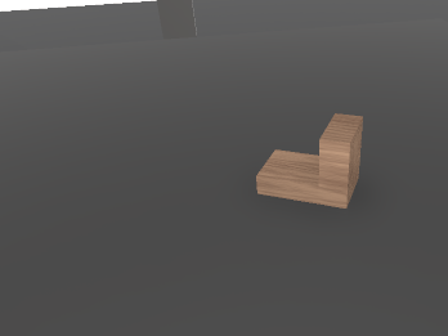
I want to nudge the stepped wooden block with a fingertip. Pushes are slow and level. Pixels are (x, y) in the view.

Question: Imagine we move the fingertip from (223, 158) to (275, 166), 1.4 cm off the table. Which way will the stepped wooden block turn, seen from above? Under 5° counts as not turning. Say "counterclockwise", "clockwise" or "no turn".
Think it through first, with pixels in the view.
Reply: In the view, it goes mostly right.
The center of mass is at (321, 166). Projected to the push's height, it's at (321, 173).
The push's line passes through the center of mass.
Pushing right, through the center of mass, slides it with almost no turn.
Answer: no turn
